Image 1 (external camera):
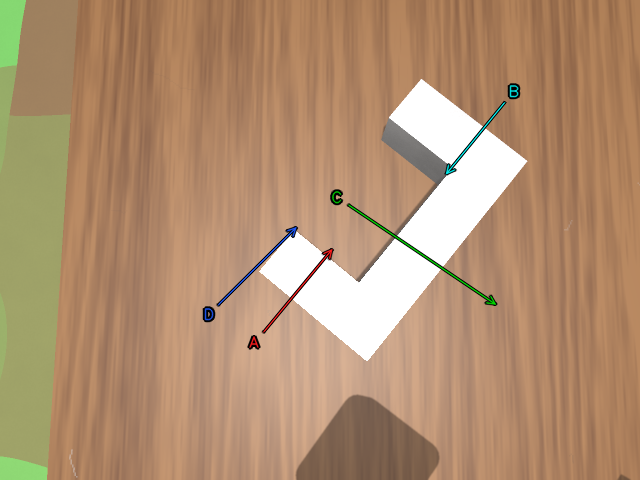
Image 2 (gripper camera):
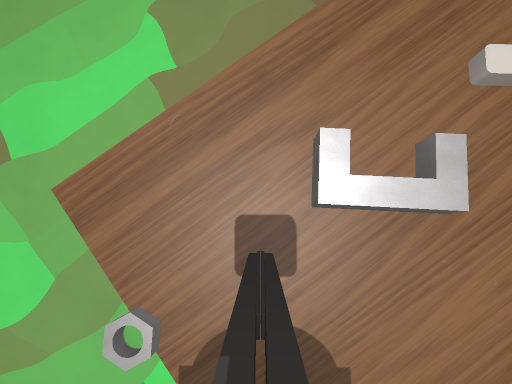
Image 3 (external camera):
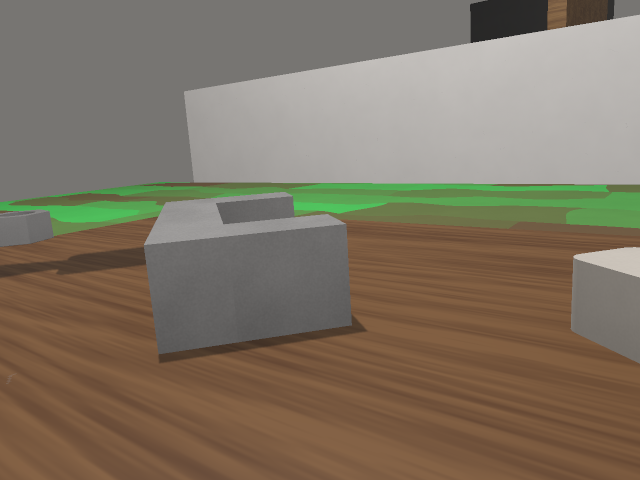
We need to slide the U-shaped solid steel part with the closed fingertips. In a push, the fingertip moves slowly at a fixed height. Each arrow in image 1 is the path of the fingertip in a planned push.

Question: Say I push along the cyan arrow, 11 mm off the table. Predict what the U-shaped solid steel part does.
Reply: It slides along with almost no turn.

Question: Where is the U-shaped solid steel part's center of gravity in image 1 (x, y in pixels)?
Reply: (401, 230)
